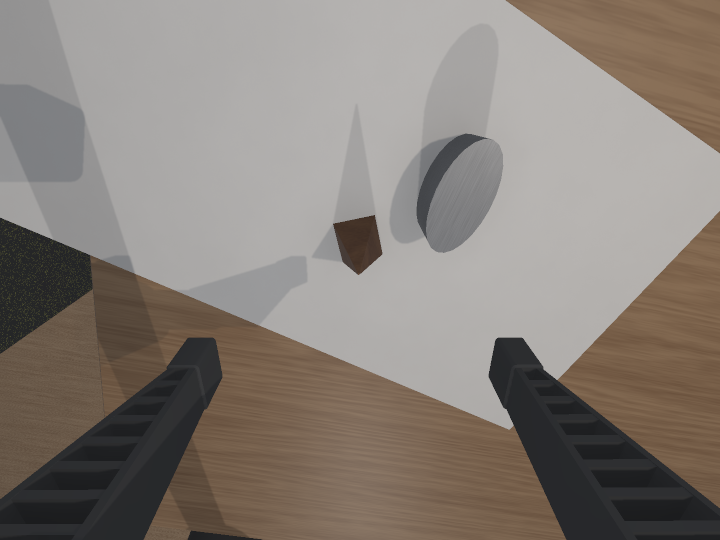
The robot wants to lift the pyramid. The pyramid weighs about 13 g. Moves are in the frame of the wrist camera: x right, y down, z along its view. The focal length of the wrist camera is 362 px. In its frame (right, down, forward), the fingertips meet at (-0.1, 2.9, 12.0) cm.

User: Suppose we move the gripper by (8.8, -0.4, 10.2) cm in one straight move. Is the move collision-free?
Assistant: Yes

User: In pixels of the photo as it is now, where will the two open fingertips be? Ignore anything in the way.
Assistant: (427, 311) and (573, 311)
